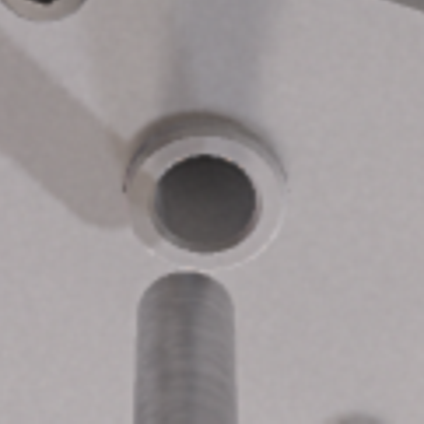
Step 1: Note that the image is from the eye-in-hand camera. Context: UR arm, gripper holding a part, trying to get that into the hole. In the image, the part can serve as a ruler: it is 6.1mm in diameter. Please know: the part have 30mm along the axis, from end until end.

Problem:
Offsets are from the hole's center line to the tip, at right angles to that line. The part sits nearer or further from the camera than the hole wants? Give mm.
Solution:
Further, 4.5 mm.

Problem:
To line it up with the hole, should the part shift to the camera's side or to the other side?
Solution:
the camera's side

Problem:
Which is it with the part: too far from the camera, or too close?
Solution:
Too far from the camera, 4.5 mm.

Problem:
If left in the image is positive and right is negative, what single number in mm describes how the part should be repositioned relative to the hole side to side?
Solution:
-0.9 mm

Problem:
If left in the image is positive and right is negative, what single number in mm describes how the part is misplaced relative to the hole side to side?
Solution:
+0.9 mm

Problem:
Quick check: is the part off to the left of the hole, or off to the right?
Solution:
It's off to the left.
